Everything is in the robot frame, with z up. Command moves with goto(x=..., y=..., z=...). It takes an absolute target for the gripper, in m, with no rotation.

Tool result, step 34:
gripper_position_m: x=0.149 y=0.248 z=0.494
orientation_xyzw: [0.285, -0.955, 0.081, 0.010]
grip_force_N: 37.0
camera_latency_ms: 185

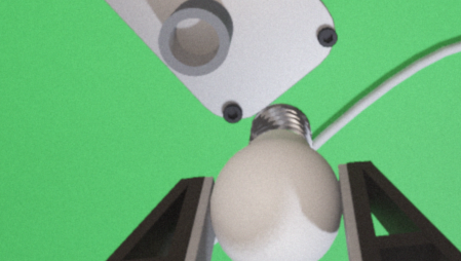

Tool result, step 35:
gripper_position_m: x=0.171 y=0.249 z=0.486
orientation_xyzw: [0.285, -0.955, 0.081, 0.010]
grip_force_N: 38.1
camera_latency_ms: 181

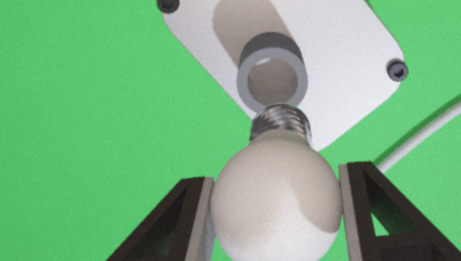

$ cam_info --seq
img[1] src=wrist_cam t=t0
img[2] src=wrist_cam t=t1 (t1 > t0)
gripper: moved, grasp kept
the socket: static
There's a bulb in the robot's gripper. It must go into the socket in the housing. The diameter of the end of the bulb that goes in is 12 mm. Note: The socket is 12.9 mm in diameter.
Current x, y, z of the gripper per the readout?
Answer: x=0.171 y=0.249 z=0.486
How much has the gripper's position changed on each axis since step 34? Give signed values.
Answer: x=0.022 y=0.001 z=-0.008
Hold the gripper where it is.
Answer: goto(x=0.171, y=0.249, z=0.486)
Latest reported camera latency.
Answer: 181 ms
